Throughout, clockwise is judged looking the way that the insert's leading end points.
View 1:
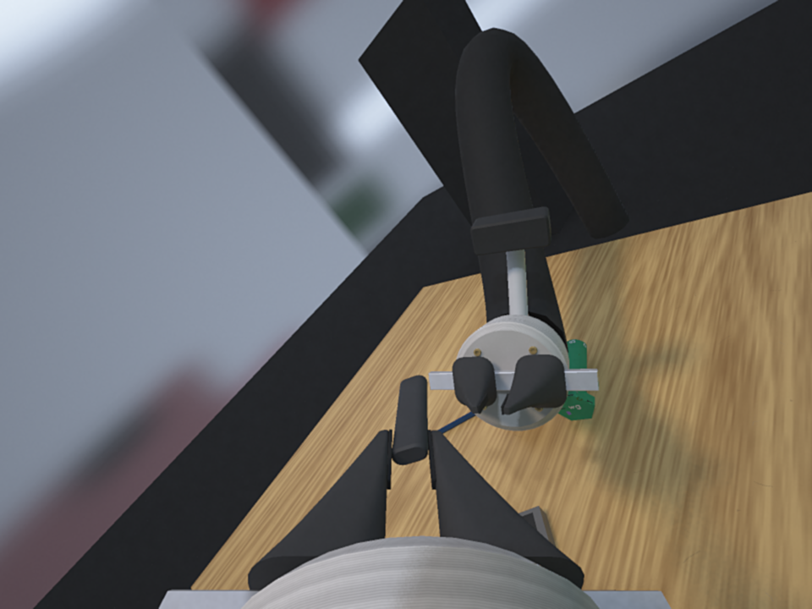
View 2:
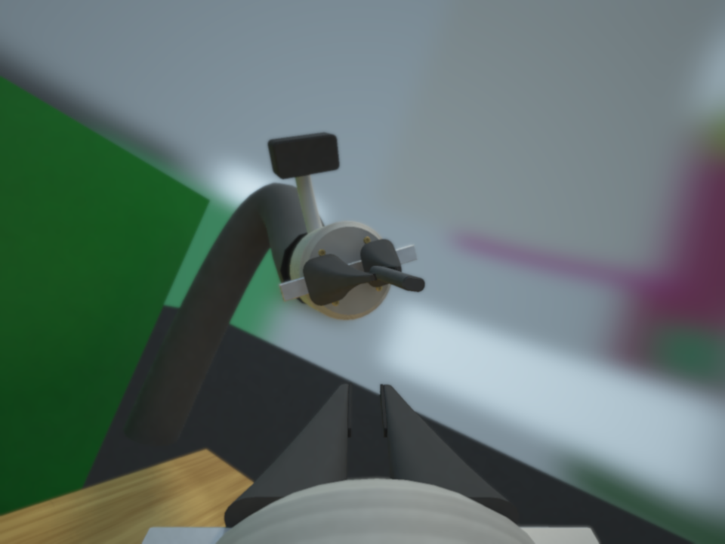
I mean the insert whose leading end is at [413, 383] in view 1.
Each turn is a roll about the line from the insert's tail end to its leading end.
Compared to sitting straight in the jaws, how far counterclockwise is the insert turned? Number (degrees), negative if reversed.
23.5

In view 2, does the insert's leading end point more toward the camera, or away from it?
Toward

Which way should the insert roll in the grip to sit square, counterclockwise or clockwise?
Clockwise
